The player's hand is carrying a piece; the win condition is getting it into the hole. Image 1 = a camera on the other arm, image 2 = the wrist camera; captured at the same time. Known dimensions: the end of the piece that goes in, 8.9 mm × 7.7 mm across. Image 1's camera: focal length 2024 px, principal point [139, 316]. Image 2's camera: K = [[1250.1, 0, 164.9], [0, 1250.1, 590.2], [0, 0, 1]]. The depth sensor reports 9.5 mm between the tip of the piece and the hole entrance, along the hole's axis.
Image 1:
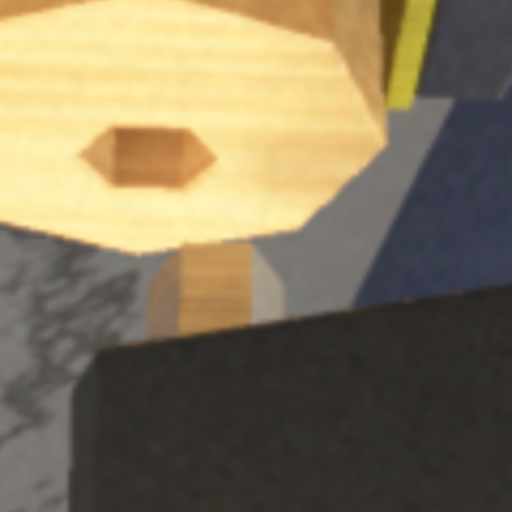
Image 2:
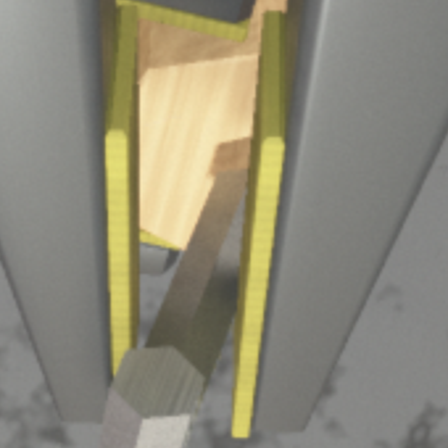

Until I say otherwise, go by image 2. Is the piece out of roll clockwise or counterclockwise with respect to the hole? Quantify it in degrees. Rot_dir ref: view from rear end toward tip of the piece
counterclockwise, 3°
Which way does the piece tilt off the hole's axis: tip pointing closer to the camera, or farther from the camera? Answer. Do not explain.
farther
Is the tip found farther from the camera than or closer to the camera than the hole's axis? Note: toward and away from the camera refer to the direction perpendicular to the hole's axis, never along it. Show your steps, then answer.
Image 2: tip at [246, 193], hole at [247, 167]
Image 1: tip at [216, 277], hole at [148, 162]
Let g be the gap along the axis, d the offset away from image 2's camera, and s the offset to the right in image 2
s ≈ -0.1 mm
In image 2 it looks 2.9 mm out along the axis: 0.69 g + 0.73 d = 2.9
In image 1 it looks 4.8 mm across the axis (right is positive): -0.97 d + 0.25 s = 4.8
Solving: g = 9.5 mm, d = -5.0 mm
Answer: closer
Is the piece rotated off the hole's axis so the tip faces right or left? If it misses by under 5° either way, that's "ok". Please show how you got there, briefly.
Tip at [246, 193]
30 mm back along its center line: [169, 384]
If it were straight, that would be at [246, 402]
The difference has a component of 76.5 px left
At about 9.48 px/mm, that's 76.5 / 9.48 = 8.1 mm
Its rear end leans asin(8.1 / 30) = 16° that way, so its tip points right
Answer: right
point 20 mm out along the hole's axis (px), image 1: [138, 429]
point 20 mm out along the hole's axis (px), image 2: [247, 292]
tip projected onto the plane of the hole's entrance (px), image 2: [246, 135]
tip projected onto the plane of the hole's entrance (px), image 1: [218, 154]
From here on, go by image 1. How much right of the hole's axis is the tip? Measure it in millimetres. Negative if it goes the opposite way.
4.8
